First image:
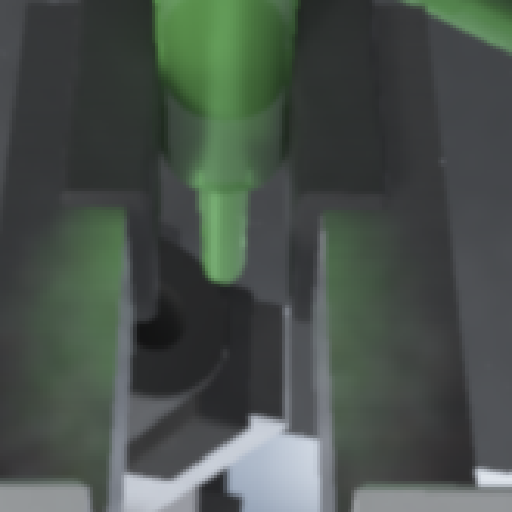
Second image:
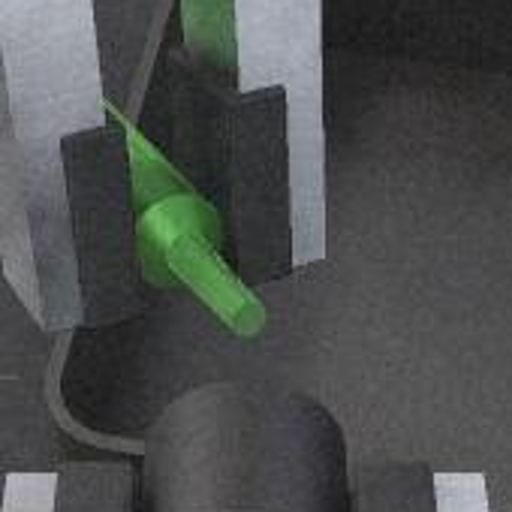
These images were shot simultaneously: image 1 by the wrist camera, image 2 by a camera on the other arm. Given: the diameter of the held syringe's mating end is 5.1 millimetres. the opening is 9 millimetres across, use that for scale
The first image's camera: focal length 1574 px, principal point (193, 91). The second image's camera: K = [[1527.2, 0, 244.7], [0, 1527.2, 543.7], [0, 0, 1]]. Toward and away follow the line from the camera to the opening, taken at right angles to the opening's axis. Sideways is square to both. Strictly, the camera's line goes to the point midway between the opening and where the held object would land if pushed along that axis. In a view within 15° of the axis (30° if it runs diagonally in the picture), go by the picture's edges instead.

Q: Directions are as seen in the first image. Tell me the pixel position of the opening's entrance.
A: (151, 313)
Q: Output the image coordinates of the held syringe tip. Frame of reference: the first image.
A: (223, 265)
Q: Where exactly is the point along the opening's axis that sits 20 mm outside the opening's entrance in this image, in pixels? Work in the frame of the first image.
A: (224, 248)
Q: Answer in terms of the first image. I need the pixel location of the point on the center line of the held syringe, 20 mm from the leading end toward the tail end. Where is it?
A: (224, 147)
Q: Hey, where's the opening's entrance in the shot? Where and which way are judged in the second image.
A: (245, 451)
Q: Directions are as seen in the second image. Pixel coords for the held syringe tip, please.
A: (249, 319)
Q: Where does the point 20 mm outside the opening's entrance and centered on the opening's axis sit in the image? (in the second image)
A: (245, 324)
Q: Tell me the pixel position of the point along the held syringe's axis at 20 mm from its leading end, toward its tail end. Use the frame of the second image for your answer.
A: (179, 244)
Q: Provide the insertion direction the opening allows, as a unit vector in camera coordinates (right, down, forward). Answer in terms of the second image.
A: [0.00, 0.75, -0.66]
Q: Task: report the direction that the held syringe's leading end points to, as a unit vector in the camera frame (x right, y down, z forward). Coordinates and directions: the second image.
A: [0.42, 0.56, -0.72]
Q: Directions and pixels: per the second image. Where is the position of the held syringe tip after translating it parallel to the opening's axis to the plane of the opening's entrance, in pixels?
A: (249, 441)
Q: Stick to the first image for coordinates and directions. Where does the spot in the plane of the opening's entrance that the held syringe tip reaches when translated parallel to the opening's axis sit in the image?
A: (154, 326)
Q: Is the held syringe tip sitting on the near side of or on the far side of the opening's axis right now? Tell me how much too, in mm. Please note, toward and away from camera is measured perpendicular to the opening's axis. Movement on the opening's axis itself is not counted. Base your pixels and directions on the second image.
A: near side, 2 mm
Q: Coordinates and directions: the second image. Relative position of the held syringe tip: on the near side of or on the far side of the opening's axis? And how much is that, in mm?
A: near side, 2 mm
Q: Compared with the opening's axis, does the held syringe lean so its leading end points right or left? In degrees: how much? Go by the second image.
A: right, 25 degrees
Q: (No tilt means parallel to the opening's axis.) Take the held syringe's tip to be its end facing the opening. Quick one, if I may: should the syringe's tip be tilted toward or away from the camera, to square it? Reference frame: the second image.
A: Away
